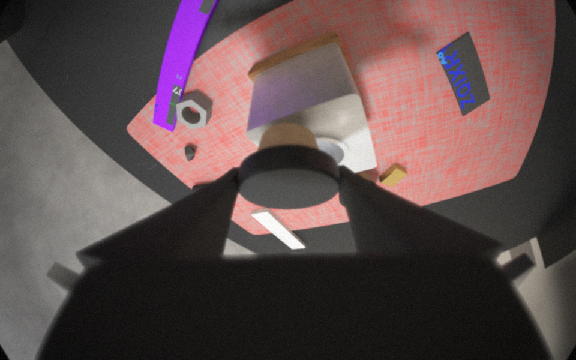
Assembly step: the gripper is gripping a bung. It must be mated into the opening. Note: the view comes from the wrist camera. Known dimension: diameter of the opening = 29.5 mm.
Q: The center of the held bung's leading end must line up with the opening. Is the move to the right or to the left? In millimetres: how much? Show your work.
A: Leading end at (288, 141), opening at (317, 158)
Gap along the axis ≈ 3.6 mm
Pushed straight in, it lands at (287, 134)
Its miss has a component of 27.7 px to the left
Scale that way ≈ 2.02 px/mm
Offset = 27.7 / 2.02 = 13.7 mm
=> Right, 13.7 mm

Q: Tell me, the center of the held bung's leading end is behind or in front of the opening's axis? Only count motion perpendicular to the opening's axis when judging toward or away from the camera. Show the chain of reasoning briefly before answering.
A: Leading end at (288, 141), opening at (317, 158)
Gap along the axis ≈ 3.6 mm
Pushed straight in, it lands at (287, 134)
Its miss has a component of 24.9 px toward the viewer
Scale that way ≈ 1.18 px/mm
Offset = 24.9 / 1.18 = 21.1 mm
=> In front

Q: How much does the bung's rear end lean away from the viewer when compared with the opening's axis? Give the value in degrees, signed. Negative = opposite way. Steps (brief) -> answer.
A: If it were straight, the bung would be seen about 52° from end-on
It's seen about 52° from end-on
Its rear end leans 52 - 52 = 0°
=> 0
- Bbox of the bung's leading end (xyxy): [261, 123, 314, 155]
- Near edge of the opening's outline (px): (317, 141)
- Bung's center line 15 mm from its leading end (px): (288, 170)
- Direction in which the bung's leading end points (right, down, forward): [-0.02, -0.89, 0.45]
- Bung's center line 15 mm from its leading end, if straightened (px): (288, 170)
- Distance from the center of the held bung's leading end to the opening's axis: 25.2 mm
